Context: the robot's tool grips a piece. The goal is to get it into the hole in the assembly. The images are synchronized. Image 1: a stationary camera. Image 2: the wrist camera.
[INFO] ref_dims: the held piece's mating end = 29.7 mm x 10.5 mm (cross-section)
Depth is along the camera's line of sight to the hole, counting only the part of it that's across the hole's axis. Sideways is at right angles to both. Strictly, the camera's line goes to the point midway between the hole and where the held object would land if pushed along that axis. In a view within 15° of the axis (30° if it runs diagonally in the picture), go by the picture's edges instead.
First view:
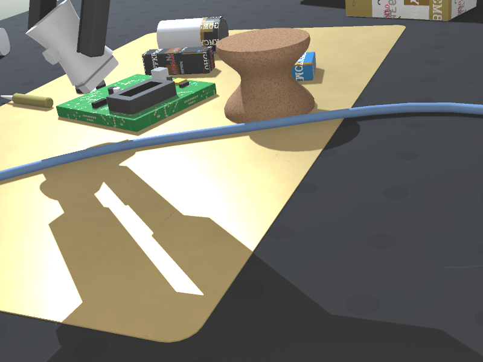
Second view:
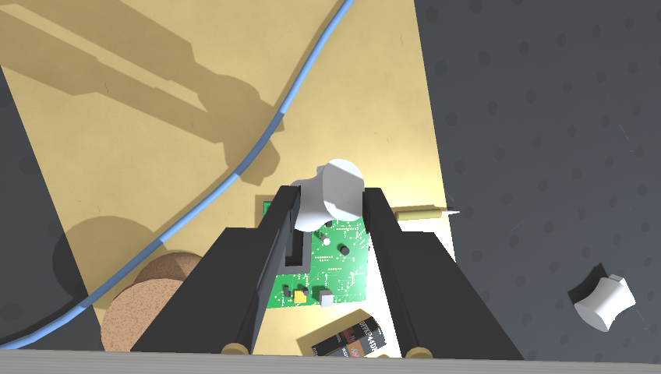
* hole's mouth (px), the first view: x=140, y=88
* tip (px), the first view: x=102, y=78
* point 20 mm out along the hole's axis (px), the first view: x=135, y=61
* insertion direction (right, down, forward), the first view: [0.12, 0.90, 0.43]
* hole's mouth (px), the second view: x=294, y=245
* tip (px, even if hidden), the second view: x=299, y=207
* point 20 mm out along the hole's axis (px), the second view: x=298, y=253
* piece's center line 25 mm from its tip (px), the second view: x=319, y=200
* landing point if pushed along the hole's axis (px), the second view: x=296, y=203
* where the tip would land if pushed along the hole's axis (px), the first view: x=107, y=102

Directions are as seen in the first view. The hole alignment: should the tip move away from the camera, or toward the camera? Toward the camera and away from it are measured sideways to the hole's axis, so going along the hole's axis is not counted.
away

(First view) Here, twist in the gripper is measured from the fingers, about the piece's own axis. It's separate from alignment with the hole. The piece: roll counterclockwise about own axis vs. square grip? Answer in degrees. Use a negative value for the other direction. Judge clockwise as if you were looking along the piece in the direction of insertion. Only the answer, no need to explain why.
+3

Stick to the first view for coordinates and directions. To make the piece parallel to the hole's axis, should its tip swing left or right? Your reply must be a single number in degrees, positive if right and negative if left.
-29

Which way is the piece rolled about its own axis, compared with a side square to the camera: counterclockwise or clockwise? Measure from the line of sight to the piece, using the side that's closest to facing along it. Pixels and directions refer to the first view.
counterclockwise

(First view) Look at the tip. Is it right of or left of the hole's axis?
left

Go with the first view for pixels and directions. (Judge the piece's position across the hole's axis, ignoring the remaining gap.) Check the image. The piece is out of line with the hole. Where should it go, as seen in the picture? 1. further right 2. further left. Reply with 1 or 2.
1

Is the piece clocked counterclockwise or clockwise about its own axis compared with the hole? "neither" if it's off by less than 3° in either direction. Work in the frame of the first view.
clockwise
